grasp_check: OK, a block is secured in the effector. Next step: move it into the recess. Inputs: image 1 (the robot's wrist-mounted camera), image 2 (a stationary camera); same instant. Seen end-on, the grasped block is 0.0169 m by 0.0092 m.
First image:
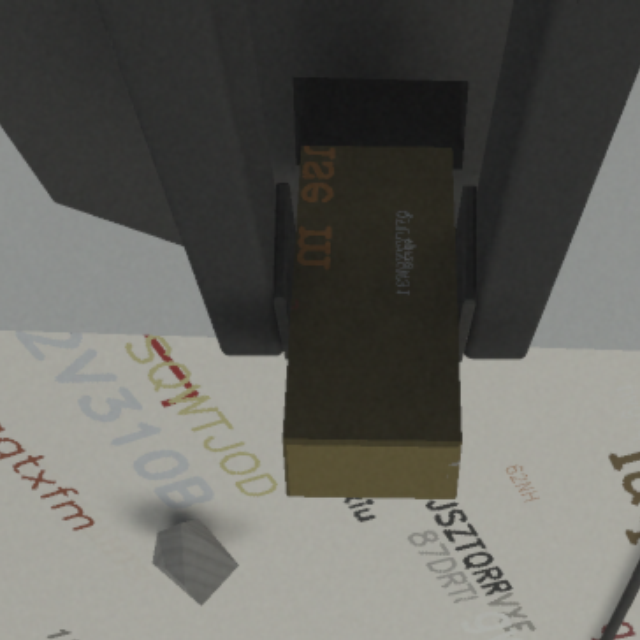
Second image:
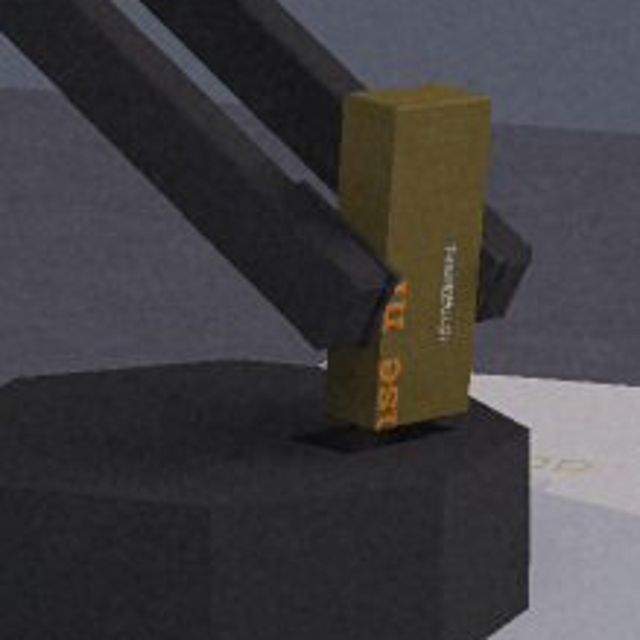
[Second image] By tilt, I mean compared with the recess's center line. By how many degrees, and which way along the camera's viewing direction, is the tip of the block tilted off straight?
2° away from the camera
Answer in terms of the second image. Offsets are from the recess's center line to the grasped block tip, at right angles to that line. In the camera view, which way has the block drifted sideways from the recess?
To the right
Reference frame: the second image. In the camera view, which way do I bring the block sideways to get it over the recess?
To the left
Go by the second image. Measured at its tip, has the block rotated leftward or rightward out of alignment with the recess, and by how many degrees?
Leftward, 4°
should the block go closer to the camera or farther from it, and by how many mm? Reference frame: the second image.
farther from the camera, 3.4 mm
